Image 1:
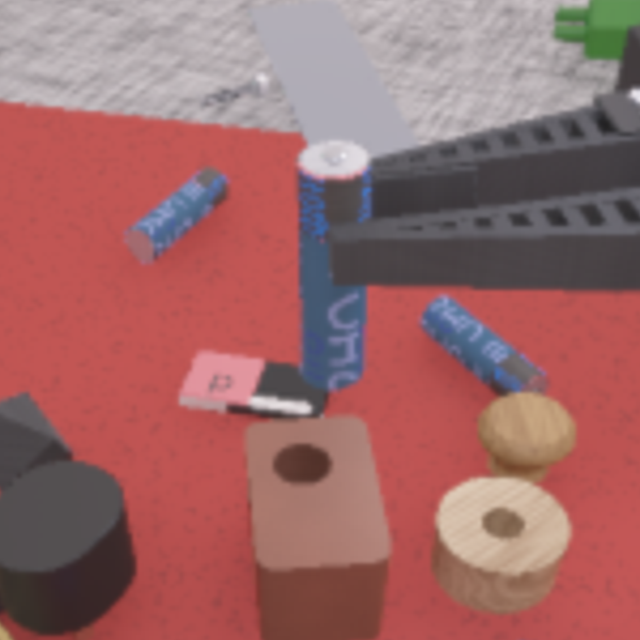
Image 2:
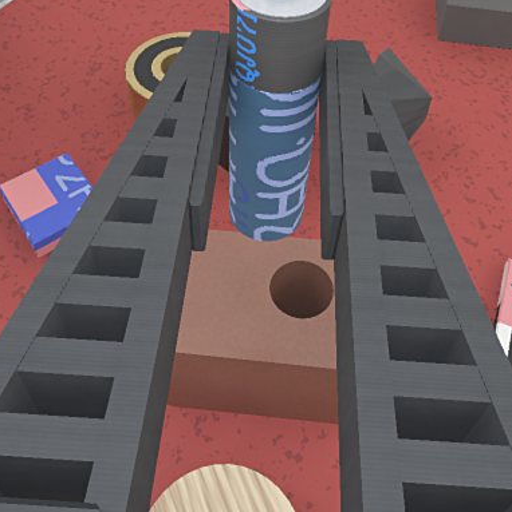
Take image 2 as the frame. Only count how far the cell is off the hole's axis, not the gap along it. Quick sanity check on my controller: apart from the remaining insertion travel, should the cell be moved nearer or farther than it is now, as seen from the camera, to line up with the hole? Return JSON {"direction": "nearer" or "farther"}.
{"direction": "farther"}
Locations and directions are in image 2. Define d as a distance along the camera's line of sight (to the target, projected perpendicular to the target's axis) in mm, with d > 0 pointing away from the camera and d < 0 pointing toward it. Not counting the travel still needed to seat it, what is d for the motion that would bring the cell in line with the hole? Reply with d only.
5.7
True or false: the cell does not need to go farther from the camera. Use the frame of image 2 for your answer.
False
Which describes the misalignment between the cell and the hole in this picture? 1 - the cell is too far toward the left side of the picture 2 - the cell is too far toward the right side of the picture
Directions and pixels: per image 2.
1
